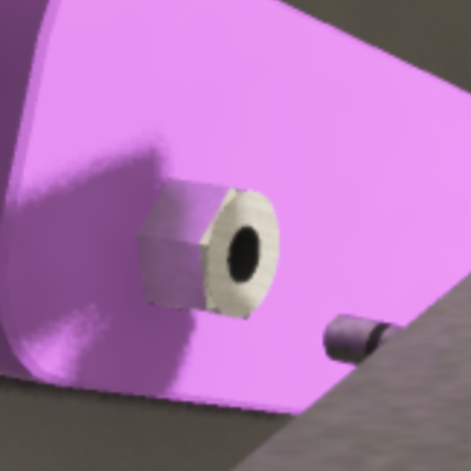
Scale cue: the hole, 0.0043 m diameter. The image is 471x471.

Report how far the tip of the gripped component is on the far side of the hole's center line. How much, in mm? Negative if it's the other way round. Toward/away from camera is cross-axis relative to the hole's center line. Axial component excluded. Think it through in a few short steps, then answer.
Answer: Leading end at (333, 335), hole at (243, 254)
Gap along the axis ≈ 6.1 mm
Pushed straight in, it lands at (261, 324)
Its miss has a component of 29.3 px to the far side
Scale that way ≈ 7.42 px/mm
Offset = 29.3 / 7.42 = 3.9 mm
=> 3.9
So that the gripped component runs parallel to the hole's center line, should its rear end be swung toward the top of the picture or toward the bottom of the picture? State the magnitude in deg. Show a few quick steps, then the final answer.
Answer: Leading end at (333, 335)
10 mm back along its center line: (447, 361)
If it were straight, that would be at (455, 355)
The difference has a component of 6.7 px toward the bottom of the picture
At about 14.29 px/mm, that's 6.7 / 14.29 = 0.5 mm
Its rear end leans asin(0.5 / 10) = 3° that way, so its leading end points toward the top of the picture
=> 3 degrees up
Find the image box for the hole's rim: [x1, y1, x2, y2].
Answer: [226, 225, 260, 284]
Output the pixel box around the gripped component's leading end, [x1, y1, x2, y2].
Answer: [322, 319, 343, 352]
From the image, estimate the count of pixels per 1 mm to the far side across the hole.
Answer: 7.6
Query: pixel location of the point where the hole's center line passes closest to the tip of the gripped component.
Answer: (316, 265)
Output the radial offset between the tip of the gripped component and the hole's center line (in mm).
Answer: 6.2
